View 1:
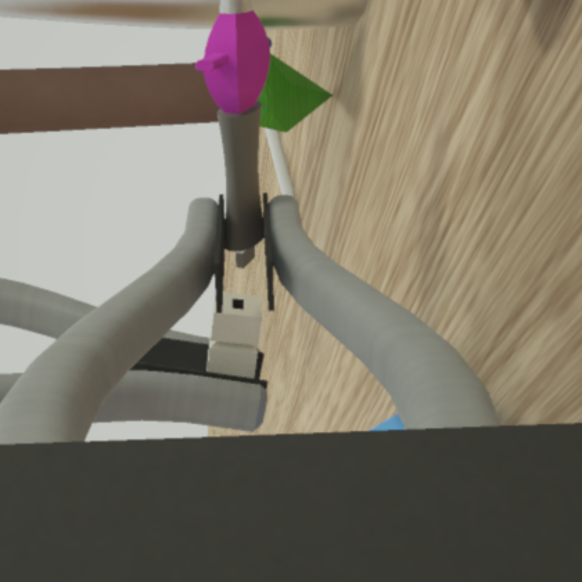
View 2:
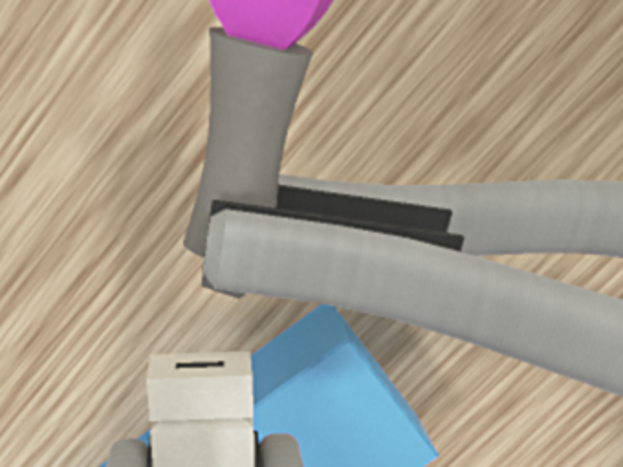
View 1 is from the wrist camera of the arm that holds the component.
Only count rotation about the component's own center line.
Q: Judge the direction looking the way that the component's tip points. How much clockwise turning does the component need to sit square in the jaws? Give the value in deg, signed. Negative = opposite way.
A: -24.1

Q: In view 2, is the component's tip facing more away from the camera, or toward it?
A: Away

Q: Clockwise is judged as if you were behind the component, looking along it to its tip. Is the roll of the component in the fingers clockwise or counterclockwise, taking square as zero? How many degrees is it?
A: Clockwise, 24.1°

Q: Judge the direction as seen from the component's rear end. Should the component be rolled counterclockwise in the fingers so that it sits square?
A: Yes

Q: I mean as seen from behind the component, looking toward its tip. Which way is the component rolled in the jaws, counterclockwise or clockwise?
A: Clockwise
